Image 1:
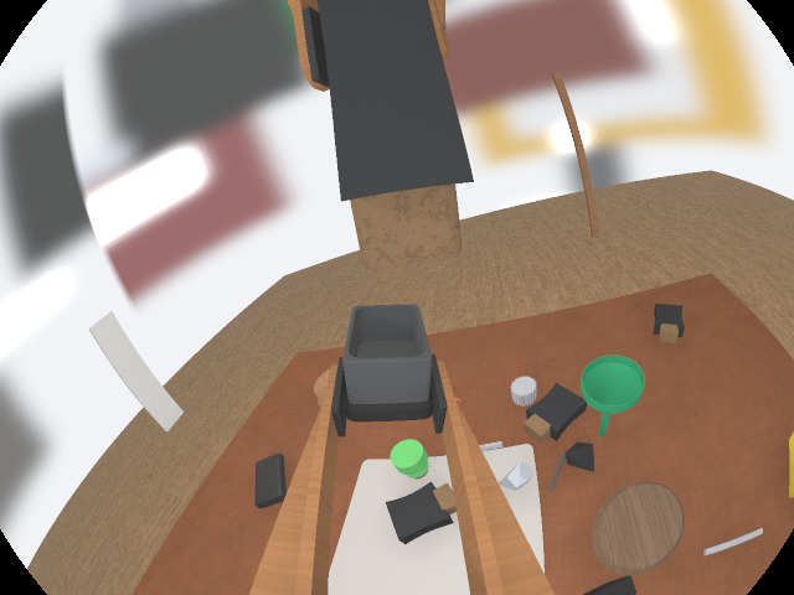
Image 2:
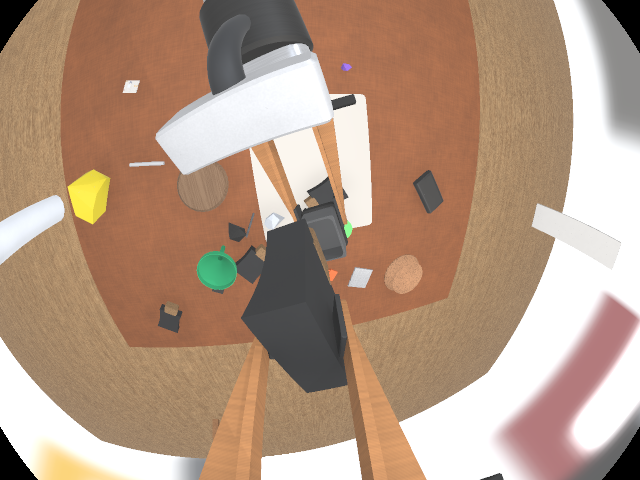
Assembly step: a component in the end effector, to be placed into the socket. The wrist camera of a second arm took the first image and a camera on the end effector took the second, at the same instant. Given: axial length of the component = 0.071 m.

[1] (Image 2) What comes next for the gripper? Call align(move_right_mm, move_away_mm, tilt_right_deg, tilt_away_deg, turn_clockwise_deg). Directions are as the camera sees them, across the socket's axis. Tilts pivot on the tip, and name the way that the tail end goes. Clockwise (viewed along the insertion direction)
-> align(10.5, 7.0, -7, 4, 0)
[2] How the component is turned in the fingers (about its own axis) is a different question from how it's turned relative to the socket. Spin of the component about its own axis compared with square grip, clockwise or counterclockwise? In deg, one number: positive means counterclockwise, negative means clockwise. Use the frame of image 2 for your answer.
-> 20
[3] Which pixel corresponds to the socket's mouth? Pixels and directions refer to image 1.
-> (386, 327)
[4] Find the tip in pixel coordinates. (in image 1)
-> (408, 246)
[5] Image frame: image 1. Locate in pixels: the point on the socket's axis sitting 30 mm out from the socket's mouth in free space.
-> (383, 233)
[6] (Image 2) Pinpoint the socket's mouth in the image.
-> (323, 241)
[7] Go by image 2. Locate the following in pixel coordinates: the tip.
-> (304, 252)
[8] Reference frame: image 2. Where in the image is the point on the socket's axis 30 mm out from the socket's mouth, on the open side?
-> (320, 267)
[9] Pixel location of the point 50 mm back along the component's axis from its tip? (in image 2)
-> (305, 316)
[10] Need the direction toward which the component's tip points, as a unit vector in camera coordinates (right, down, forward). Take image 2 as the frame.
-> [-0.06, -0.46, 0.89]
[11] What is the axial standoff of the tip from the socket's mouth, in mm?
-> 28.7 mm
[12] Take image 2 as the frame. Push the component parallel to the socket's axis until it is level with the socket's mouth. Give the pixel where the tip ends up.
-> (310, 229)
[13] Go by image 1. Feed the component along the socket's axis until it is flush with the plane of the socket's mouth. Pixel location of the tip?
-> (407, 346)
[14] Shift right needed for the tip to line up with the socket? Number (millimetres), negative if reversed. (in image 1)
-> -6.4
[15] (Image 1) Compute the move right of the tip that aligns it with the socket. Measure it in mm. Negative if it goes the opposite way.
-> -6.4
